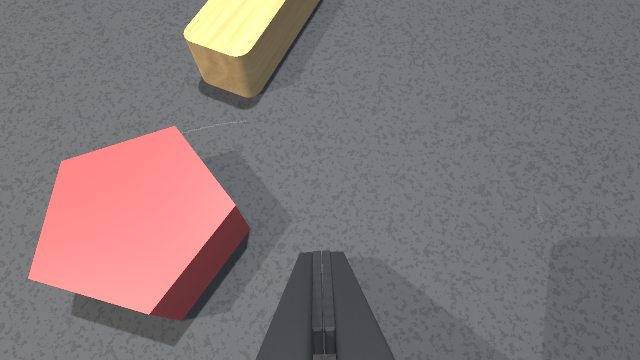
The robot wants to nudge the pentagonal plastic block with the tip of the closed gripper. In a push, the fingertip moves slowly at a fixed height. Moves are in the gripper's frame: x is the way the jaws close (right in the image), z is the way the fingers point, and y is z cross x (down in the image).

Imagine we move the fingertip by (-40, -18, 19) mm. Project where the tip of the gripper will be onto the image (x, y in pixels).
(185, 176)

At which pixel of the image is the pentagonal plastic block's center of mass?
(148, 223)

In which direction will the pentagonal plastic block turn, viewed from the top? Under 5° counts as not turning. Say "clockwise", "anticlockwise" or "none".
anticlockwise
